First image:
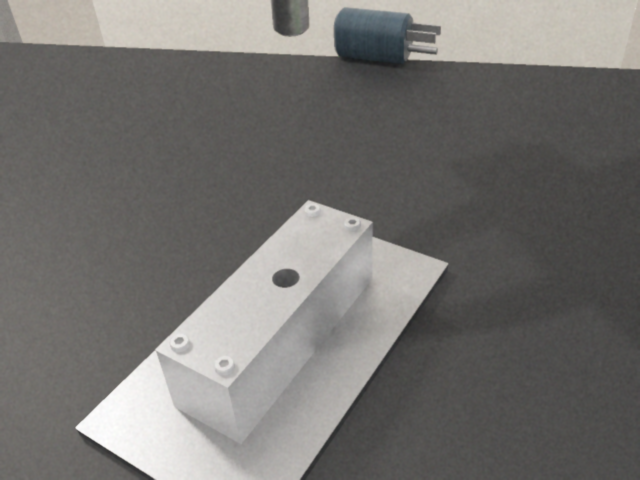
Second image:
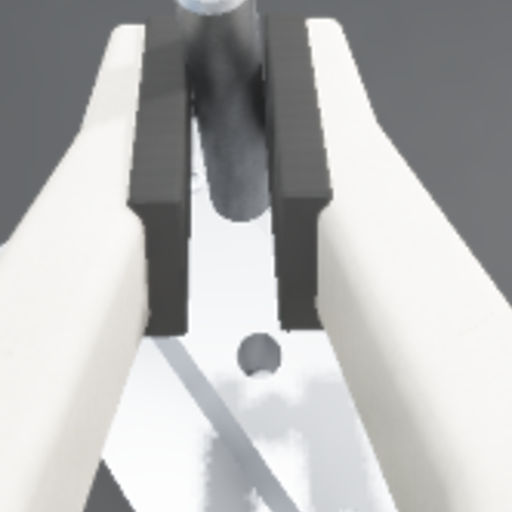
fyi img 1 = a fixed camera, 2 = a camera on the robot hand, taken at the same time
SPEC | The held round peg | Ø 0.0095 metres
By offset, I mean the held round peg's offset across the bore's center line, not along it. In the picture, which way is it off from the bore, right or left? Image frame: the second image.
left

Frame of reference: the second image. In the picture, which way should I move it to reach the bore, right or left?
right

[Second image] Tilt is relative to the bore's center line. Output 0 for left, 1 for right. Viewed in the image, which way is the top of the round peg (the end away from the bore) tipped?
0

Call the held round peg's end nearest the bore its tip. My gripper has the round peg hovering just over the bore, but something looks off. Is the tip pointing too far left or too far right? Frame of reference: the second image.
Too far right.

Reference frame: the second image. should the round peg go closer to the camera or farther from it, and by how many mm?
farther from the camera, 8.8 mm

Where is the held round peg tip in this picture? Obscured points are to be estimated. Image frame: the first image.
x=291, y=30

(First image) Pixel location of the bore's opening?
x=285, y=278

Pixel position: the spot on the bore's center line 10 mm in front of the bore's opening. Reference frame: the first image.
x=283, y=256

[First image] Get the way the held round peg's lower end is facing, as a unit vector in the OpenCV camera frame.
[0.04, 0.73, 0.68]

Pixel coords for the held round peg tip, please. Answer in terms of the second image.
x=241, y=195

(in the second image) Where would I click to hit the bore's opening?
x=259, y=355

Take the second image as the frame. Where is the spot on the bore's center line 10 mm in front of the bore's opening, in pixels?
x=259, y=337

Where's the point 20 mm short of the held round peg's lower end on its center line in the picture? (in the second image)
x=232, y=125

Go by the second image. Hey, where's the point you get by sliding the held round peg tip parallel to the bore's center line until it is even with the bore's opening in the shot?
x=243, y=399

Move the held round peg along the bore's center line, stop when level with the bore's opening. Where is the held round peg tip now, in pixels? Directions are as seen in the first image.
x=312, y=277

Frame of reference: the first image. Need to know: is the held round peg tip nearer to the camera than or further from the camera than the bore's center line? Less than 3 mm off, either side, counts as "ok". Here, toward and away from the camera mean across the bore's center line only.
ok
